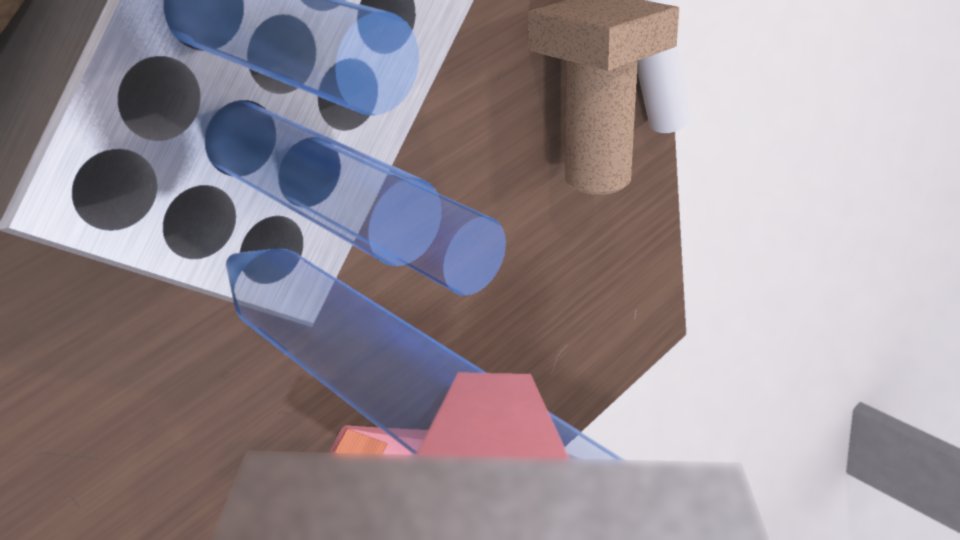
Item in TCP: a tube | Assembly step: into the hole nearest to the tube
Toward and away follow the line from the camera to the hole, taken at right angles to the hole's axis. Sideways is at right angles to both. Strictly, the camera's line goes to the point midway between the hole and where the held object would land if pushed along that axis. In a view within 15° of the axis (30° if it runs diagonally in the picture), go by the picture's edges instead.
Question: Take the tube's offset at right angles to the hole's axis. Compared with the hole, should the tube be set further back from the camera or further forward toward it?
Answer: Further back
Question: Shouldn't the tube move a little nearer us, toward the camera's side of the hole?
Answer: No
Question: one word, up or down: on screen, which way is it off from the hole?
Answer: down
